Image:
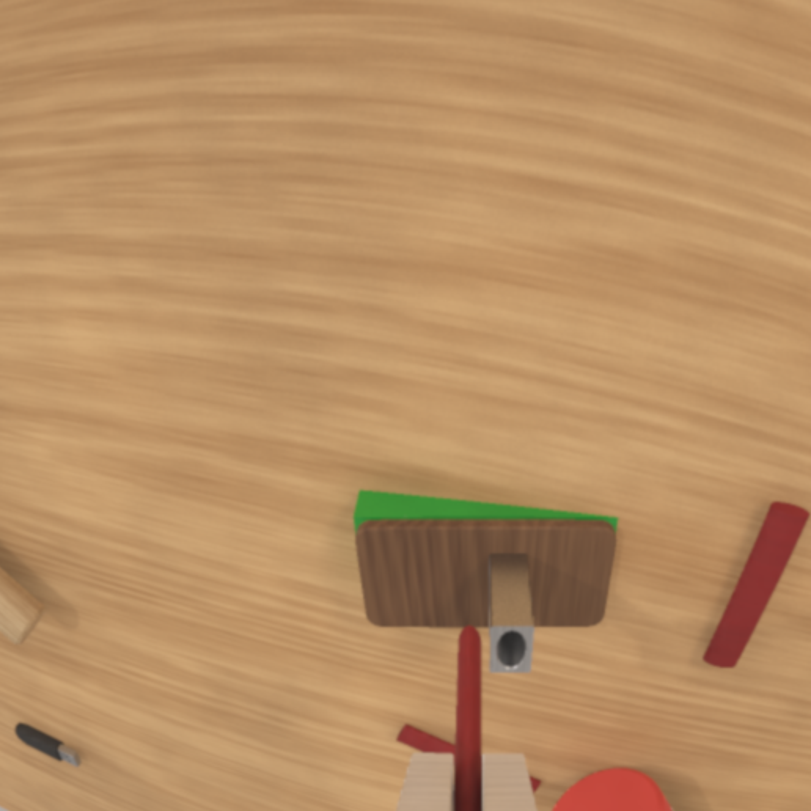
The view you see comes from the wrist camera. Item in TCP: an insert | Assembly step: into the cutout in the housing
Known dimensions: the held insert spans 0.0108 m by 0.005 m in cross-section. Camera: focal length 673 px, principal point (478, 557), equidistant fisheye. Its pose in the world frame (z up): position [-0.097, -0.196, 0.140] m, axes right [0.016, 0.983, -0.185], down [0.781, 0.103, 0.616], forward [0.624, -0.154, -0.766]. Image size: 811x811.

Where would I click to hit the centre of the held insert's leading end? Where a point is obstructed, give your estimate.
(469, 643)
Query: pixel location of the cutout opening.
(511, 650)
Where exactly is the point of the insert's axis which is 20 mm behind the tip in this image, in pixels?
(468, 718)
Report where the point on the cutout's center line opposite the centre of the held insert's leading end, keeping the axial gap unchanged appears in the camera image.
(512, 672)
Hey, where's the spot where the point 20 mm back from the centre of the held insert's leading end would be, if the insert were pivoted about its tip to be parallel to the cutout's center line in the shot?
(468, 718)
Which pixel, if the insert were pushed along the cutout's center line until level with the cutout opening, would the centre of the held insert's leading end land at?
(470, 621)
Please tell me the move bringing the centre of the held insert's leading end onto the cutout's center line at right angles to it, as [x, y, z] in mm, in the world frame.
[9.4, 9.1, -1.7]
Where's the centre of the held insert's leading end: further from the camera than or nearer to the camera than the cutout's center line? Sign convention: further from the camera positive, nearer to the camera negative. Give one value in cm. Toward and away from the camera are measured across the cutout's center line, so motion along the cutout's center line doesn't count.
-0.95
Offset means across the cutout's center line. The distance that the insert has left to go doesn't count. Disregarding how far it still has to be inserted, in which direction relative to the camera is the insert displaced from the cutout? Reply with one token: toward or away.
toward
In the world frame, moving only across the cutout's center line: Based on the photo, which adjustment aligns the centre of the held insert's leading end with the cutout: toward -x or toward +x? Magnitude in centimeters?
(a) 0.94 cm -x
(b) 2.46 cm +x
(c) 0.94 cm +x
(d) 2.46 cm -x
c
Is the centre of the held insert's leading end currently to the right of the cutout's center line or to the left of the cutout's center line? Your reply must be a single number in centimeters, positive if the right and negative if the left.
-0.91
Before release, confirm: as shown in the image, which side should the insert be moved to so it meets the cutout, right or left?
Right
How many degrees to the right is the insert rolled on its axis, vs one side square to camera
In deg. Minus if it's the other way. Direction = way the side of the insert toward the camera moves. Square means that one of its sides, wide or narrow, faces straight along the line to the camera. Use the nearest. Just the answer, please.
-1
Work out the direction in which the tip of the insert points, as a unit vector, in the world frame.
[0.00, -0.19, -0.98]
